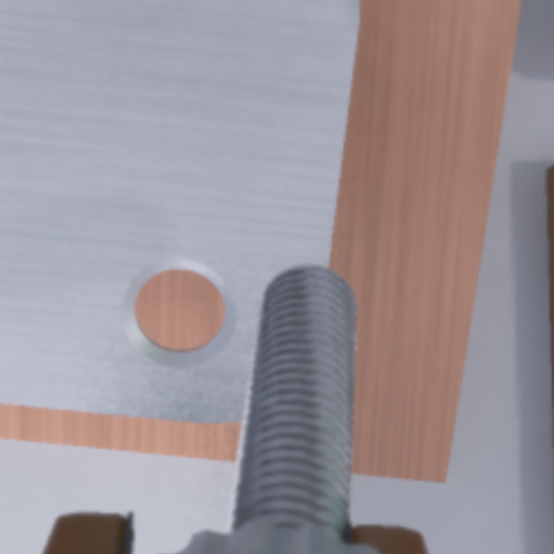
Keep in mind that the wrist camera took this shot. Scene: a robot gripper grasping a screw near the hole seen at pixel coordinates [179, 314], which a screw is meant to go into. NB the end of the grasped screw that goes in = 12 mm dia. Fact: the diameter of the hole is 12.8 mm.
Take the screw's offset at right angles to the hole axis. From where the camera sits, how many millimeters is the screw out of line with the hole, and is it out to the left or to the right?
16.9 mm, to the right
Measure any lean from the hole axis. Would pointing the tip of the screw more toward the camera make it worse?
Yes
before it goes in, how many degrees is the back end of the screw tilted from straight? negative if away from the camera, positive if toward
-7°
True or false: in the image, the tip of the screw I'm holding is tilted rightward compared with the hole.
True
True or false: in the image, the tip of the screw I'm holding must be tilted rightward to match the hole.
False
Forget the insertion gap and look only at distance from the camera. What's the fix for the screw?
Move it away from the camera.
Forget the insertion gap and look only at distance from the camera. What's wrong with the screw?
Too close to the camera.
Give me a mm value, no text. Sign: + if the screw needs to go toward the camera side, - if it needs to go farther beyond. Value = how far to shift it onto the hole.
-12.4
